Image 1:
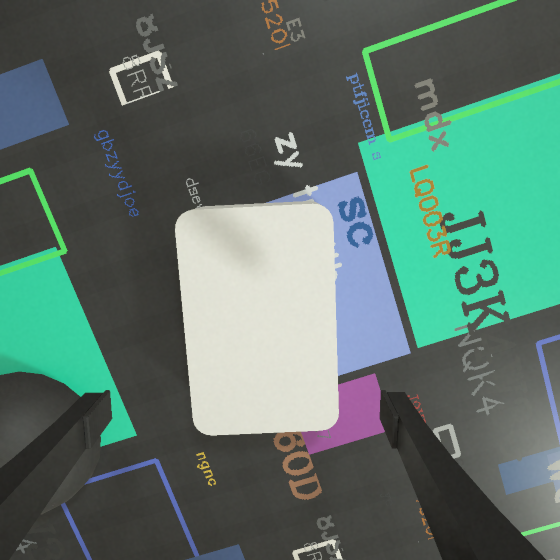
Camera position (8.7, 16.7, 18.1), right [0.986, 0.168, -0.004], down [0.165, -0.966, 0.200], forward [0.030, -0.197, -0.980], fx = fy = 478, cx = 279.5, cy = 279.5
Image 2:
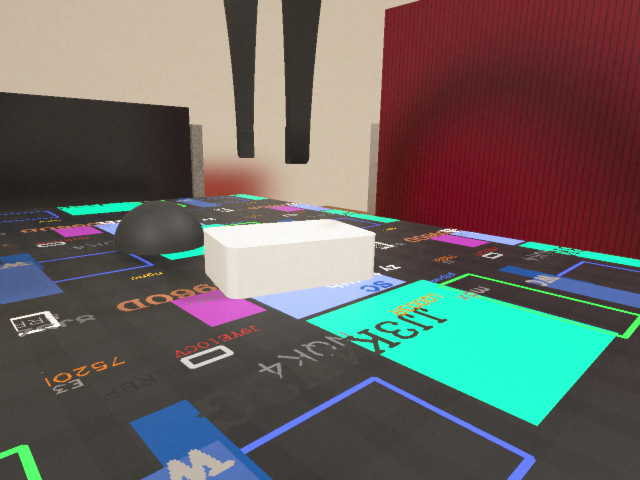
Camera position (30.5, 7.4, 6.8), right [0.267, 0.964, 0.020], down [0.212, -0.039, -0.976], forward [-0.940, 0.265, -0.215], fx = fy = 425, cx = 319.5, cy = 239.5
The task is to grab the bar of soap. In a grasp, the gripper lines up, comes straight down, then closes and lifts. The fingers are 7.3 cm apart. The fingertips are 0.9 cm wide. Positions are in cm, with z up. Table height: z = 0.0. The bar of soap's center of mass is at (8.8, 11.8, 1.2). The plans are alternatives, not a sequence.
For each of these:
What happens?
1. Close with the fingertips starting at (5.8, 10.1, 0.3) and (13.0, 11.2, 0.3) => It's held firmly, and lifts cleanly.
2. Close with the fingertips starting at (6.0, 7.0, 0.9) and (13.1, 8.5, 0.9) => It slips out as the fingers close.
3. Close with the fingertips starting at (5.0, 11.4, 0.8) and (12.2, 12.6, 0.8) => It's held firmly, and lifts cleanly.
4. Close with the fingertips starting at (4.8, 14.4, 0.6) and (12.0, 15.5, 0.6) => It's held firmly, and lifts cleanly.
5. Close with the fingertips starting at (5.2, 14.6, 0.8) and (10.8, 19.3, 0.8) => A finger catches its edge, and pushes it aside.
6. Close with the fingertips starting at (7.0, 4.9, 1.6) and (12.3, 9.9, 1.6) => It slips out as the fingers close.
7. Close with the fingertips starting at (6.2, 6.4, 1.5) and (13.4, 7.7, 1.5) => The fingers miss it, and close on air.
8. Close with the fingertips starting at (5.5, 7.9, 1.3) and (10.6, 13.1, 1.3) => A finger hits the bar of soap on the way in.
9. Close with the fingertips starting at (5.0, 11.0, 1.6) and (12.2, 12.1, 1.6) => It's held firmly, and lifts cleanly.
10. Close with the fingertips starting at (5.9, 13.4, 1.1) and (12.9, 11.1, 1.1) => A finger hits the bar of soap on the way in.
